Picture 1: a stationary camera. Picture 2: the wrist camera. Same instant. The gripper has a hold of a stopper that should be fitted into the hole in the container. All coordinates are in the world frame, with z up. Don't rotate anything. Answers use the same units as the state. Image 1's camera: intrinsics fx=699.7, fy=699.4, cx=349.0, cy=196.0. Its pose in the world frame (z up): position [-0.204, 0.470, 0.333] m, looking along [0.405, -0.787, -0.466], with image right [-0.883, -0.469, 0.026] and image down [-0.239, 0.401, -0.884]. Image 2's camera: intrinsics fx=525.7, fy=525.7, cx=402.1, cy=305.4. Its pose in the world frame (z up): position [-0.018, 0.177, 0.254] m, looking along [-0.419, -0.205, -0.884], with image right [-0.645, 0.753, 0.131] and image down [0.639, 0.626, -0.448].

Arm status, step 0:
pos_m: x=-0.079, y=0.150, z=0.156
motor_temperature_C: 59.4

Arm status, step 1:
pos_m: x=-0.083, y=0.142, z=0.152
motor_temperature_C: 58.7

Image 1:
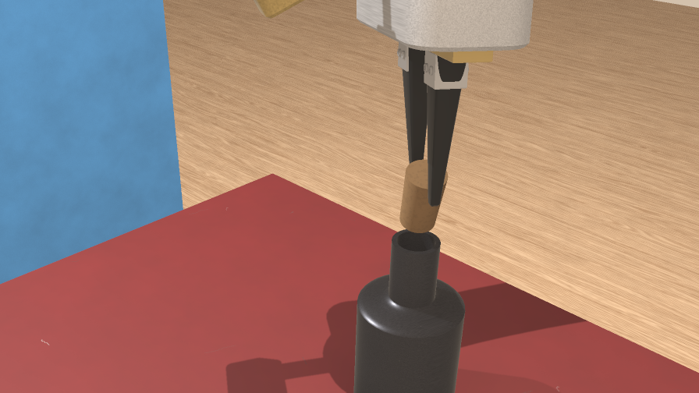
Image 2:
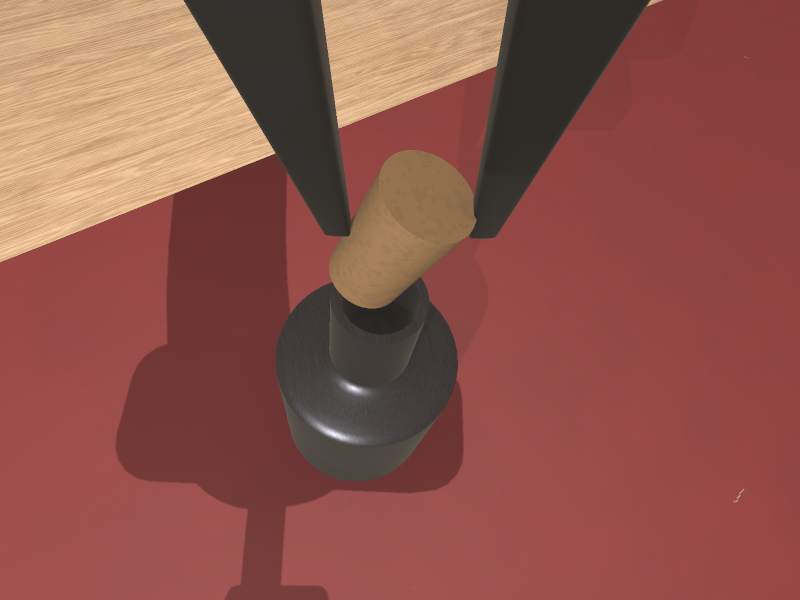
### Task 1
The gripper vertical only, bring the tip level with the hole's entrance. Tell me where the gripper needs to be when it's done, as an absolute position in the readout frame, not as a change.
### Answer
x=-0.083, y=0.142, z=0.141
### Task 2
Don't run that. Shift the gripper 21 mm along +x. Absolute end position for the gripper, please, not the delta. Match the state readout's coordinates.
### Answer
x=-0.062, y=0.142, z=0.152
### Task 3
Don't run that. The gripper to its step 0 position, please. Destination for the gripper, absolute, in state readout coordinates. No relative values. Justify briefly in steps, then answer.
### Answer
Now at x=-0.083, y=0.142, z=0.152
Move by x=0.004, y=0.008, z=0.004
x: -0.083 + 0.004 = -0.079
y: 0.142 + 0.008 = 0.150
z: 0.152 + 0.004 = 0.156
Answer: x=-0.079, y=0.150, z=0.156
